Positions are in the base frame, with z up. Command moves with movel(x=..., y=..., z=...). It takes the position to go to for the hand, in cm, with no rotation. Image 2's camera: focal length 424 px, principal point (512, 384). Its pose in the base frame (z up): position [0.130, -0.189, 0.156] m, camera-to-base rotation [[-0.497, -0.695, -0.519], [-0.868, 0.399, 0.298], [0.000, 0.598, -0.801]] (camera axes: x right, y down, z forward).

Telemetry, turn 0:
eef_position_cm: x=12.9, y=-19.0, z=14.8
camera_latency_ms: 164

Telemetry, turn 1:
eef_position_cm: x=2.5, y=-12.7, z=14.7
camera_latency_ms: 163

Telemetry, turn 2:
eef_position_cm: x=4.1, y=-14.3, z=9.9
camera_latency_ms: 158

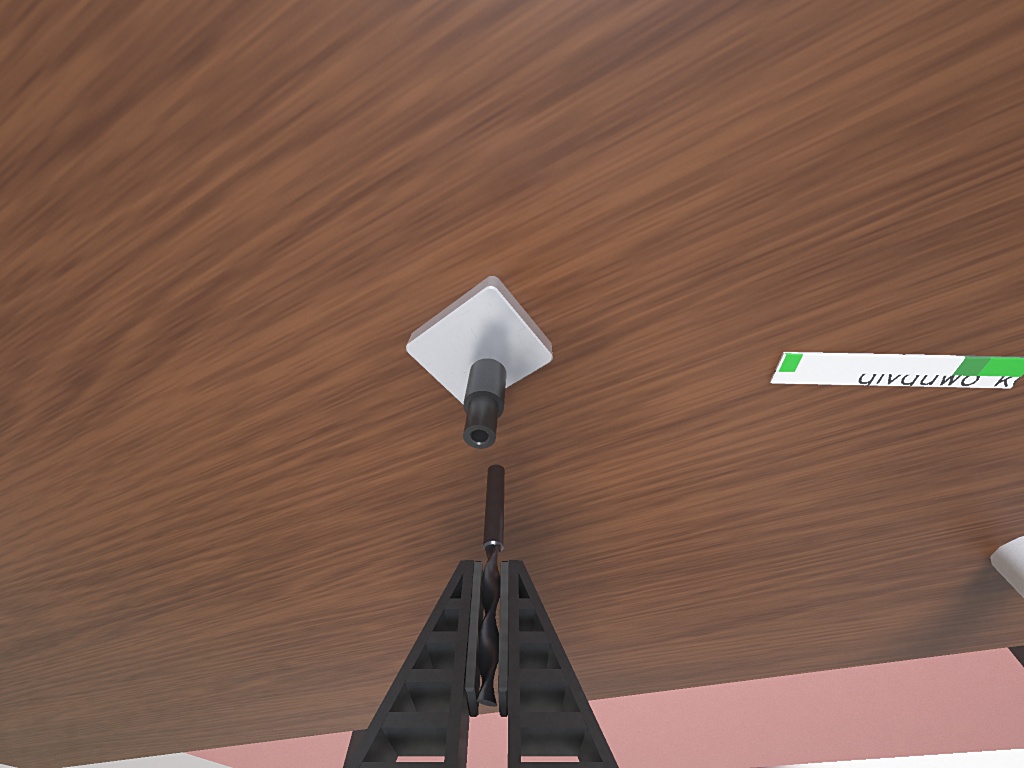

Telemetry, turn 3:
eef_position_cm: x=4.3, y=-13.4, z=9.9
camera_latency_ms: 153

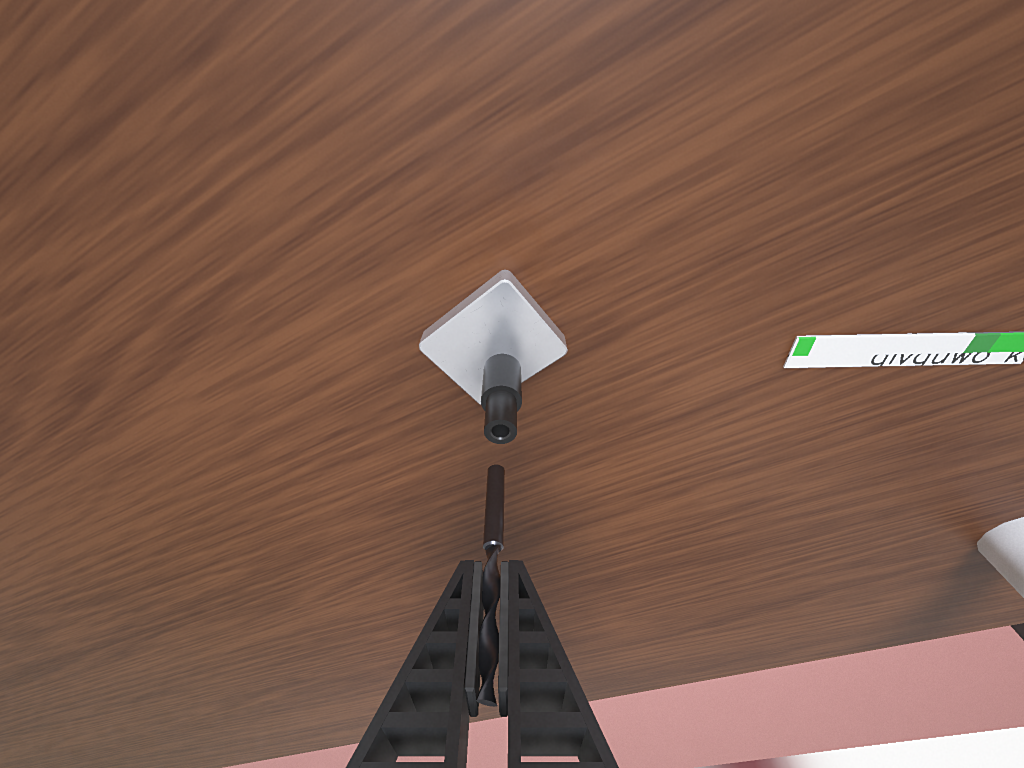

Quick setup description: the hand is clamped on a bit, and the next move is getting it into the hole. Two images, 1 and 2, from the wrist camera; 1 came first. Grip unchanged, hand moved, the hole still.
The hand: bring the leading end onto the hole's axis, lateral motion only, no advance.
movel(x=4.3, y=-13.5, z=9.9)

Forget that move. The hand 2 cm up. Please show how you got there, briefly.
Now at x=4.3, y=-13.4, z=9.9
Move by x=0.0, y=0.0, z=2.0
x: 4.3 + 0.0 = 4.3
y: -13.4 + 0.0 = -13.4
z: 9.9 + 2.0 = 11.9
Answer: movel(x=4.3, y=-13.4, z=11.9)
